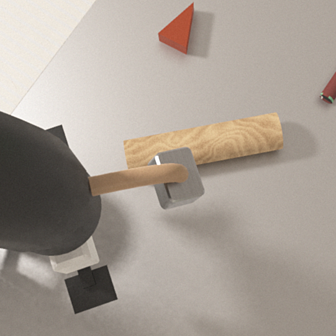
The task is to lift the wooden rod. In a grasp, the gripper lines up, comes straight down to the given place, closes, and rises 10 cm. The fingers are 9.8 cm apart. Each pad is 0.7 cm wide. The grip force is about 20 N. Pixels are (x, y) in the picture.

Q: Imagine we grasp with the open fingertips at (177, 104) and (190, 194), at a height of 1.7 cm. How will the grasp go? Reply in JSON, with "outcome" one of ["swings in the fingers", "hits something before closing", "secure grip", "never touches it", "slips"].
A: {"outcome": "secure grip"}
